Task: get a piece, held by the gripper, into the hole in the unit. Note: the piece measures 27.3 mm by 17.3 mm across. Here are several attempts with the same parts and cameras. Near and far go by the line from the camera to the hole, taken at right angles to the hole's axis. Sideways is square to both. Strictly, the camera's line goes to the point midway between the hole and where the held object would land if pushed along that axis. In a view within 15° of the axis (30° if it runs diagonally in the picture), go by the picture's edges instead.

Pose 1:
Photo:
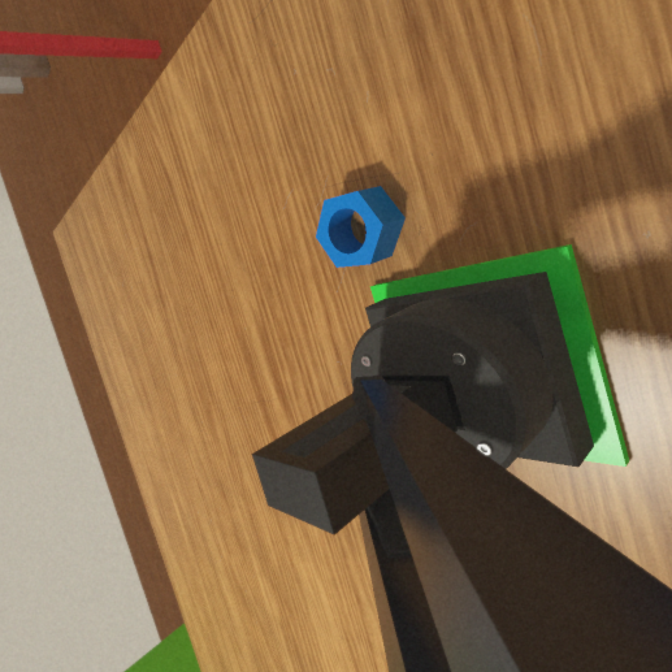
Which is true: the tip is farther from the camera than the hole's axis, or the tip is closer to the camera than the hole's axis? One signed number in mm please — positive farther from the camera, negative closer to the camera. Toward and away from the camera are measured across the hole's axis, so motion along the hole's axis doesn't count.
0.2
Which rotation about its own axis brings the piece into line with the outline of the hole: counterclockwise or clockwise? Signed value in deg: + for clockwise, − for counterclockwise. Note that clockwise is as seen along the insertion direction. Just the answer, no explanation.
0
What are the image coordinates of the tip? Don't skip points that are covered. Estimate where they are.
(413, 403)
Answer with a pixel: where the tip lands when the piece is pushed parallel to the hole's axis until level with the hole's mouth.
(416, 400)

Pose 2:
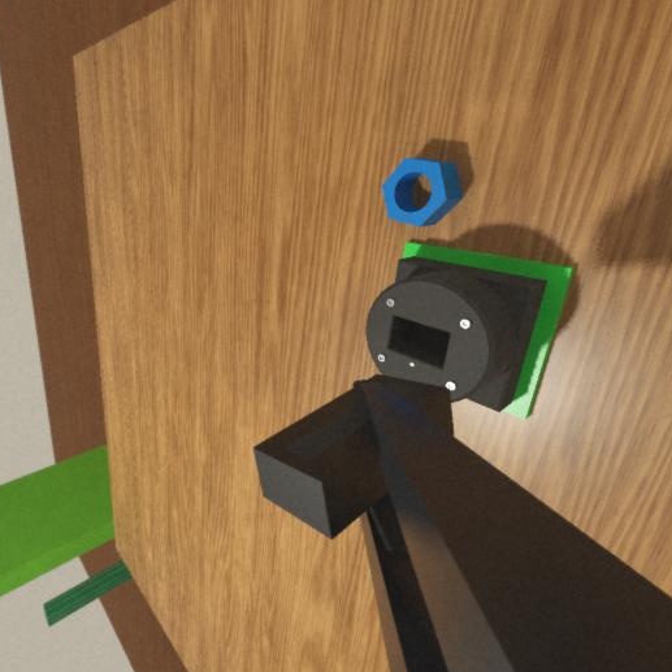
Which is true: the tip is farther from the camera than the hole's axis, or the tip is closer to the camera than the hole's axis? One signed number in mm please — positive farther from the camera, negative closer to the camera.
-20.6
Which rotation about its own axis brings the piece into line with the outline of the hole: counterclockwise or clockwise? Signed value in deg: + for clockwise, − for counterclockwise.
14
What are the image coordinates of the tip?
(413, 402)
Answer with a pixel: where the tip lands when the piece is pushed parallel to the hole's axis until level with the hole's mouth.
(482, 363)

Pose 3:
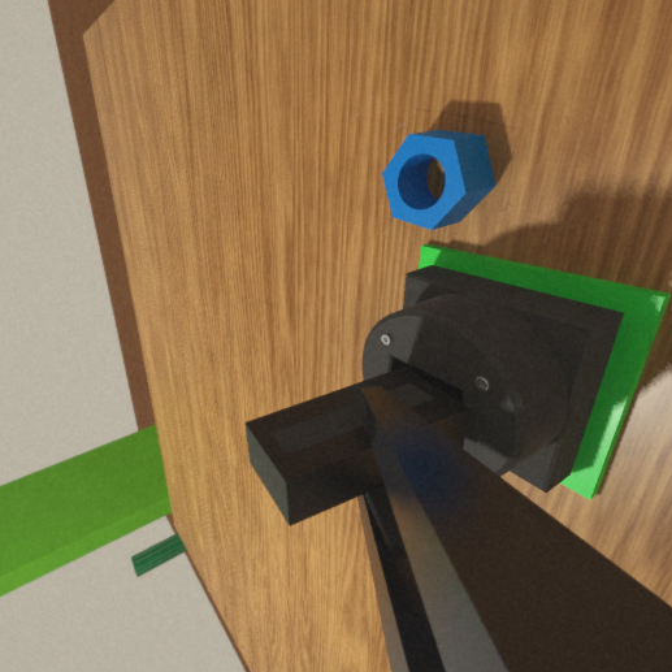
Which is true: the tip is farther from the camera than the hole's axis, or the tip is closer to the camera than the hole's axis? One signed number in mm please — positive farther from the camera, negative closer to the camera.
-3.8
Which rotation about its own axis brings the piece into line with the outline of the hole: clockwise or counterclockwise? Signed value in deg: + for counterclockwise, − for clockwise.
0
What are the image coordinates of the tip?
(431, 406)
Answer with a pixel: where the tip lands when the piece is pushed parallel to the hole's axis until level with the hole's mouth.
(436, 403)

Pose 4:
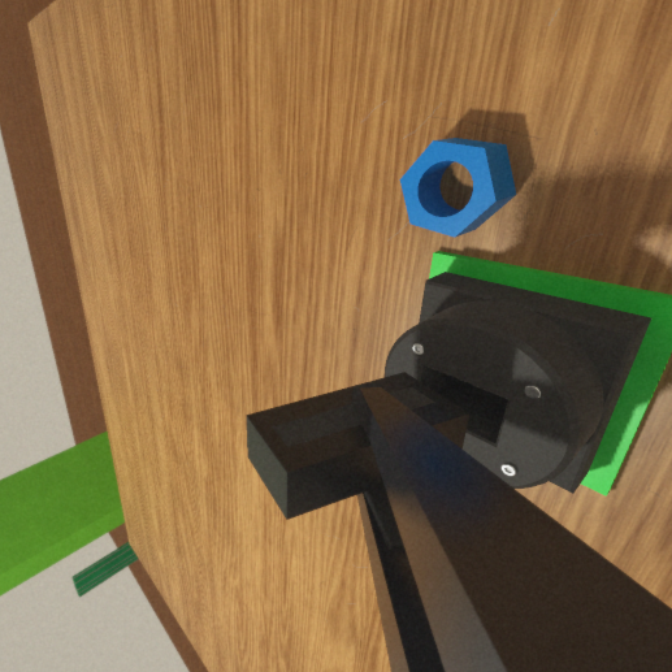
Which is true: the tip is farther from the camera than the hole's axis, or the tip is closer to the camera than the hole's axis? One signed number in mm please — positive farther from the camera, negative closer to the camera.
1.5
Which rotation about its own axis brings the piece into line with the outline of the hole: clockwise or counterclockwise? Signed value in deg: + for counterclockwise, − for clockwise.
-1
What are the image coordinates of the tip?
(431, 412)
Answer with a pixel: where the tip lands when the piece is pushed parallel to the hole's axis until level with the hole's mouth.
(447, 399)
